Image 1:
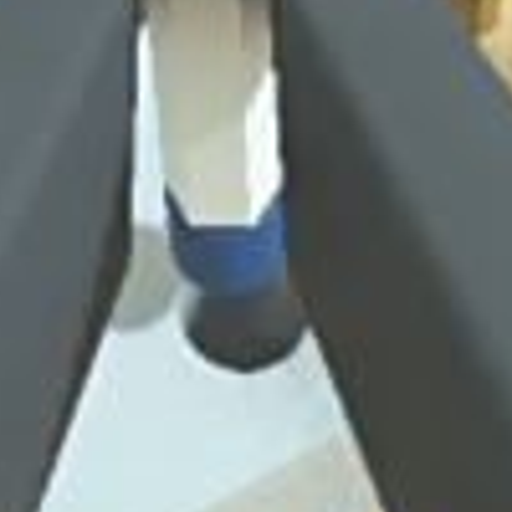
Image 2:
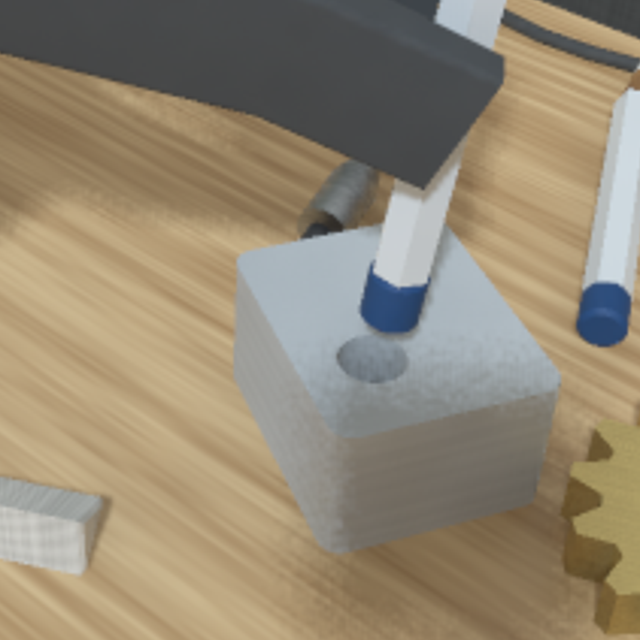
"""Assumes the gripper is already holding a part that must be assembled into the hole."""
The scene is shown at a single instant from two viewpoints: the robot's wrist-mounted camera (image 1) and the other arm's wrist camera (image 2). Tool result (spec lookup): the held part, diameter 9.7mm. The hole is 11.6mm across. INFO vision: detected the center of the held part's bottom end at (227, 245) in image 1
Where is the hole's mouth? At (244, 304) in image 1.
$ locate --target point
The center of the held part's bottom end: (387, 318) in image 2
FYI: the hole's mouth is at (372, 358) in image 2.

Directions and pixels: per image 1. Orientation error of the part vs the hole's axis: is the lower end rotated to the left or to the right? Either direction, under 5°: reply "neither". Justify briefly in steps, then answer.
Lower end at (227, 245)
30 mm back along its center line: (212, 33)
If it were straight, that would be at (223, 72)
The difference has a component of 10.1 px to the left
At about 13.4 px/mm, that's 10.1 / 13.4 = 0.8 mm
Its tail end leans asin(0.8 / 30) = 2° that way, so its lower end points to the right
Answer: neither

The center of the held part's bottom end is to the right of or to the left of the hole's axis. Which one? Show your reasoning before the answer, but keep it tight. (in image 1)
Lower end at (227, 245), hole at (244, 304)
Gap along the axis ≈ 7.9 mm
Pushed straight in, it lands at (228, 284)
Its miss has a component of 15.8 px to the left
Scale that way ≈ 11.57 px/mm
Offset = 15.8 / 11.57 = 1.4 mm
Answer: Left

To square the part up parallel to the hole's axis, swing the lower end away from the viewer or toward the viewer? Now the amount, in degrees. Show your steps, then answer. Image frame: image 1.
If it were straight, the part would be seen about 24° from end-on
It's seen about 30° from end-on
Its tail end leans 30 - 24 = 6° away from the viewer, so its lower end points toward the viewer
Answer: 6° away

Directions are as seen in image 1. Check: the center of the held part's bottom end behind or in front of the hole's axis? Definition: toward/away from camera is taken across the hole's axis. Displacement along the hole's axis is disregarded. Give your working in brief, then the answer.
Image 1: lower end at (227, 245), hole at (244, 304)
Image 2: lower end at (387, 318), hole at (372, 358)
Let g be the gap along the axis, d the offset away from image 1's camera, and s the offset to the right in image 1
s ≈ -1.4 mm
In image 1 it looks 4.6 mm out along the axis: 0.38 g + 0.93 d + 0.01 s = 4.6
In image 2 it looks 6.8 mm out along the axis: 0.74 g - 0.67 s = 6.8
Solving: g = 7.9 mm, d = 1.7 mm
Answer: Behind
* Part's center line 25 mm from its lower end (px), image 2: (421, 193)
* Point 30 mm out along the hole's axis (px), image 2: (389, 212)
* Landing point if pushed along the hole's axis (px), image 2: (383, 354)
